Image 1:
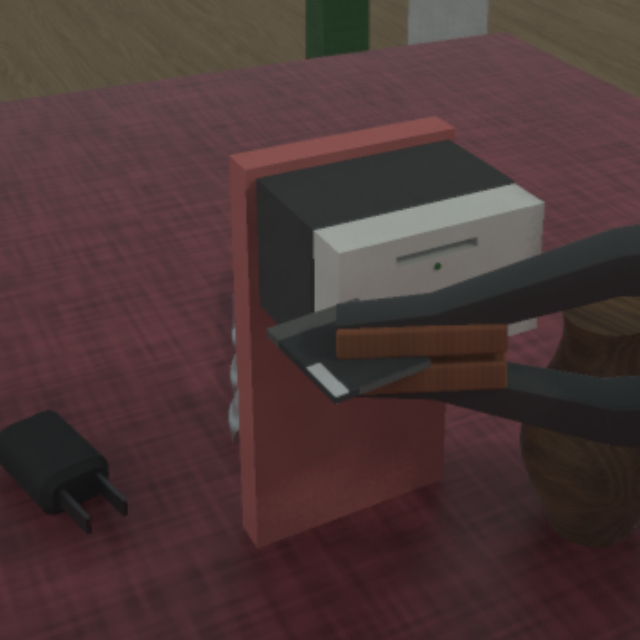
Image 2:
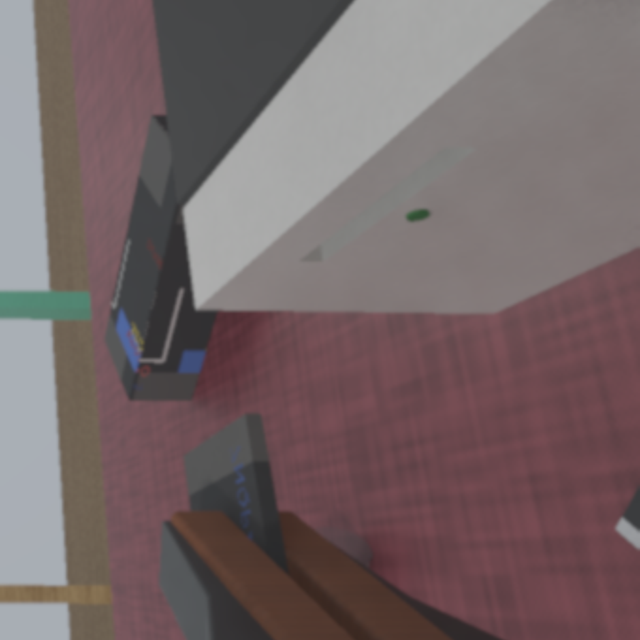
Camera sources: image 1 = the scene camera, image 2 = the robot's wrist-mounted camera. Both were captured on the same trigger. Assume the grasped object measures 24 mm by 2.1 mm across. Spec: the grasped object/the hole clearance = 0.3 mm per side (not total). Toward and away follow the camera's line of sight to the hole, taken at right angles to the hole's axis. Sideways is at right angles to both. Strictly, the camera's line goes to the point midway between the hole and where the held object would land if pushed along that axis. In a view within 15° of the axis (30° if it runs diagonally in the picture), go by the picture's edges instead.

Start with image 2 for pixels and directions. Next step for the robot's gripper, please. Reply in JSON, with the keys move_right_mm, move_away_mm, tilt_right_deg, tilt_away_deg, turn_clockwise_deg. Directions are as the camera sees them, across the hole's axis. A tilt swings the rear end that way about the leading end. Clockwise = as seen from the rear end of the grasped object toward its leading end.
{"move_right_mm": 19.8, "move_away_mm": -37.6, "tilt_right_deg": -1, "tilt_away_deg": 3, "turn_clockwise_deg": 2}
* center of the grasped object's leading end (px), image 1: [312, 316]
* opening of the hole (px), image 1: [437, 251]
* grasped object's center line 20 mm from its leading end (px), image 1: [356, 355]
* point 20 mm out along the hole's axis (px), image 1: [479, 284]
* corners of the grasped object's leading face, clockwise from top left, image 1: [266, 328], [357, 297], [357, 305], [266, 336]
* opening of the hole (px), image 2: [375, 212]
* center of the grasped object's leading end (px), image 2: [218, 435]
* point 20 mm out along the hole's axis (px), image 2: [417, 415]
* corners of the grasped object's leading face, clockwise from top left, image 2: [183, 454], [244, 412], [261, 412], [196, 454]
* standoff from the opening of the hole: 13.7 mm
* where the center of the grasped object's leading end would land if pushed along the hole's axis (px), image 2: [206, 341]
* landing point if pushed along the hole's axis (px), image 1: [288, 291]
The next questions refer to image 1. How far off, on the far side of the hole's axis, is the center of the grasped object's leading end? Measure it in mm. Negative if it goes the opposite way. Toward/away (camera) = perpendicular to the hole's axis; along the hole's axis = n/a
-27.8
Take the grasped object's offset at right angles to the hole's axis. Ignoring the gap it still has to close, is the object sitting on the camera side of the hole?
Yes
